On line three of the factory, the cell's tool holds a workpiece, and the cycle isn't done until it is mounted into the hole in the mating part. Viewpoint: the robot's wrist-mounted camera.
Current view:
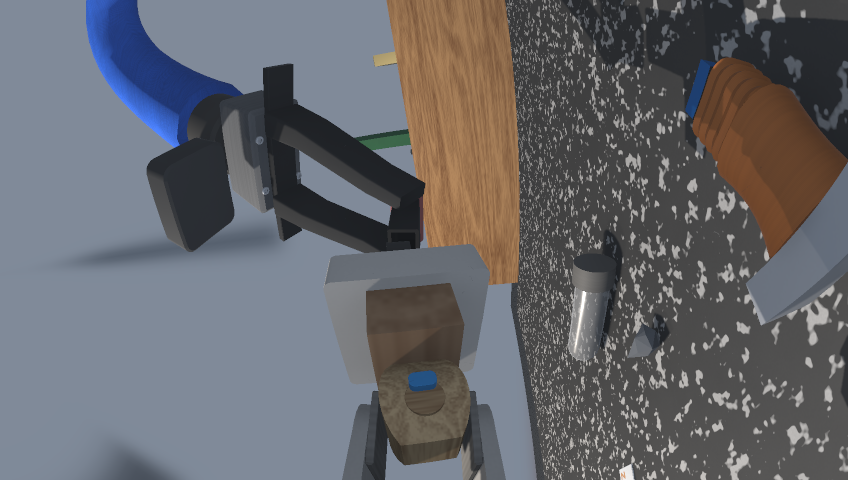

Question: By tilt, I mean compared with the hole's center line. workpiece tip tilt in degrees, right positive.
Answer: -9
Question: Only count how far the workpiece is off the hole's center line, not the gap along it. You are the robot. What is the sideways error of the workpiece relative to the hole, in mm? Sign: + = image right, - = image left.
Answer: -2 mm
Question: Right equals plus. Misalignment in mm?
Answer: -2 mm
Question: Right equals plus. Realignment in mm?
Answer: 2 mm
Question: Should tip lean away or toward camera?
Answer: toward
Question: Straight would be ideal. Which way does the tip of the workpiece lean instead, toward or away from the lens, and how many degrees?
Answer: Away from the lens, 2°
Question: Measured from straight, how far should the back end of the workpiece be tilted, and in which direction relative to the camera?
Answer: 2°, away from the camera
